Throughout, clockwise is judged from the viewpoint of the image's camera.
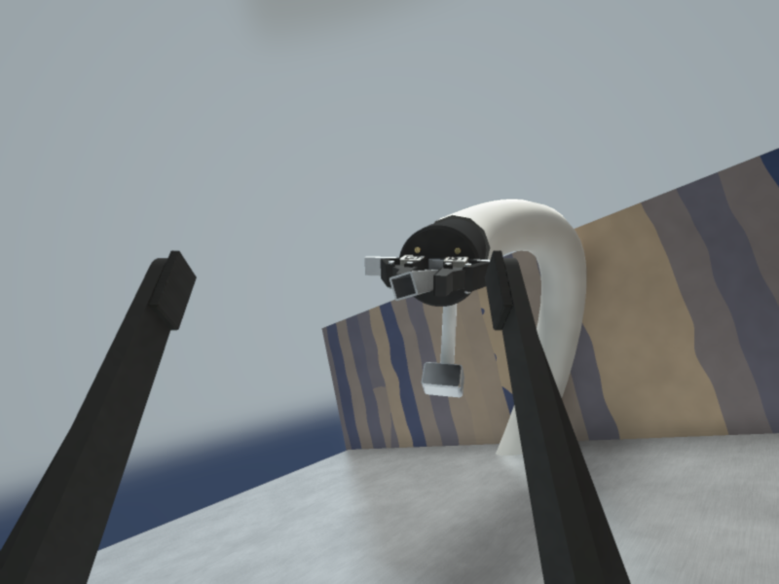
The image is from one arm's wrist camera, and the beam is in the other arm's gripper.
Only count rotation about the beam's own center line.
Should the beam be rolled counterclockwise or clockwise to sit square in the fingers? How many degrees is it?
19 degrees clockwise
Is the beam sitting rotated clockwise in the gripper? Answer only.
no
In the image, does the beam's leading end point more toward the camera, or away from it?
toward
